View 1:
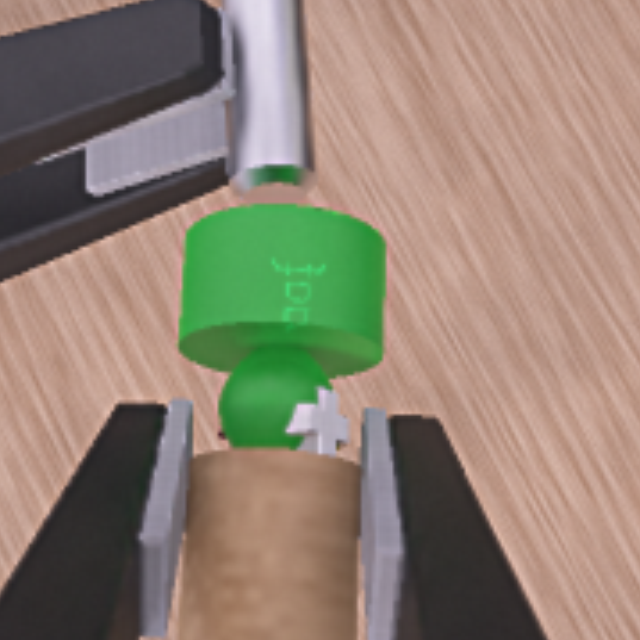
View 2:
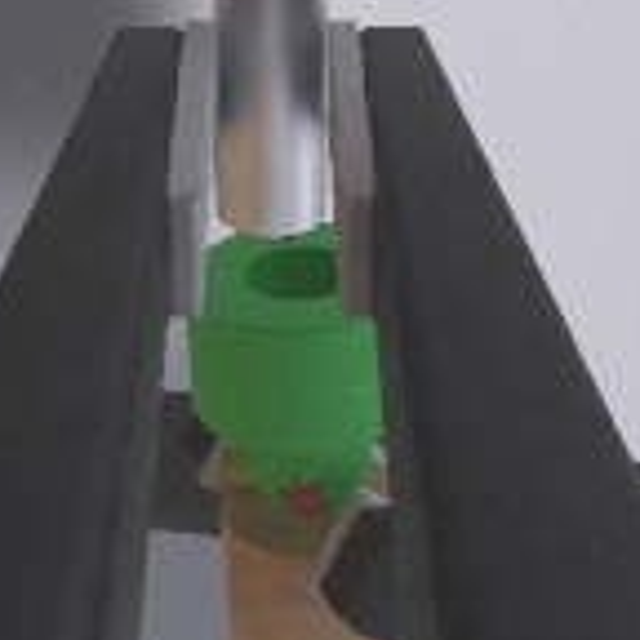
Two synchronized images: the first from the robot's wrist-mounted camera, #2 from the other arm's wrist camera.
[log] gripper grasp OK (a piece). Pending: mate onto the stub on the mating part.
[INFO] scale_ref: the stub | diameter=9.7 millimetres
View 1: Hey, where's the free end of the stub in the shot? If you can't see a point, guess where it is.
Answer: x=274, y=195
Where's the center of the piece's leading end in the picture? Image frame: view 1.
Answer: x=285, y=242
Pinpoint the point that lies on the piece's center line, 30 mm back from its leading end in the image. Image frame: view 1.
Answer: x=272, y=529
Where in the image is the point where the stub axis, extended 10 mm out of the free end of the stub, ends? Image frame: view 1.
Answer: x=279, y=283
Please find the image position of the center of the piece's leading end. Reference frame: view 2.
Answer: x=299, y=272
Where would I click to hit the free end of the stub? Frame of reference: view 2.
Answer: x=271, y=222
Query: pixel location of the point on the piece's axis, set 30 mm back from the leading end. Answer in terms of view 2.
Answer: x=314, y=554
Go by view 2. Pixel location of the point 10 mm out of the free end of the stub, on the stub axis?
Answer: x=270, y=319
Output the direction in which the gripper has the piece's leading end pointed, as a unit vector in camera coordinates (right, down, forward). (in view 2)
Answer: [-0.05, -0.95, -0.31]
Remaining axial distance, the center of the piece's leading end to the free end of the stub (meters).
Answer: 0.0067 m
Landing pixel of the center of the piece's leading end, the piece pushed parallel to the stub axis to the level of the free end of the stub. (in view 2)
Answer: x=300, y=207
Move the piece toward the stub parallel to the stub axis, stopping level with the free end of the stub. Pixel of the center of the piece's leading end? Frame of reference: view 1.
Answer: x=282, y=182
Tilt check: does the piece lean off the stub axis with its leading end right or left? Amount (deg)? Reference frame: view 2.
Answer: left, 3 deg
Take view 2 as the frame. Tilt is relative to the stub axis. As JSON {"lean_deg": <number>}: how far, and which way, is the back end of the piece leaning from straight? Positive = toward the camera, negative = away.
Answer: {"lean_deg": 5}
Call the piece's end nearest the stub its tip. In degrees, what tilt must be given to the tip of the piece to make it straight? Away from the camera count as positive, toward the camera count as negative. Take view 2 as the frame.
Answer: -5°
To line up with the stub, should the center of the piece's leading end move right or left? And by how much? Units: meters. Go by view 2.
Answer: left, 0.0026 m
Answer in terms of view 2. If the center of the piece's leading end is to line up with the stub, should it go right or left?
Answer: left
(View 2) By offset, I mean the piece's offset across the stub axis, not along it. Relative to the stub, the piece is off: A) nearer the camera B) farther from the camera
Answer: B
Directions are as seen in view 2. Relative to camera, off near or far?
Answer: Far
